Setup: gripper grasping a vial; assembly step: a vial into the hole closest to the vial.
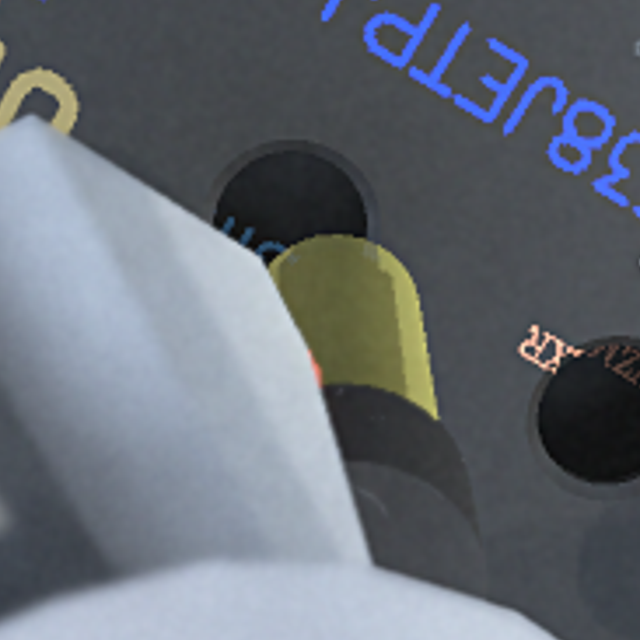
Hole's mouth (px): [290, 230]
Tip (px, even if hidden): [335, 311]
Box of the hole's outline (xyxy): [213, 153, 367, 305]
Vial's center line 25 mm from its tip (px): [339, 432]
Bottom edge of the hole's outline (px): [290, 305]
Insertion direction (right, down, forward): [-0.02, -0.34, 0.94]
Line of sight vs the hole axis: 13°
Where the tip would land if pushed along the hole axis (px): [326, 258]
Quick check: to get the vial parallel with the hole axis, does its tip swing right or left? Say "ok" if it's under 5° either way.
ok
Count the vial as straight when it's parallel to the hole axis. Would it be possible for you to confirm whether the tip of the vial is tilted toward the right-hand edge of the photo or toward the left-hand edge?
It is tilted toward the right-hand edge.
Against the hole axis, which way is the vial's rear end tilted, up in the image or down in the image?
Down
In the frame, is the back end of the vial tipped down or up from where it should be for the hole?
down
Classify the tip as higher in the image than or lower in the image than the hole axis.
Lower
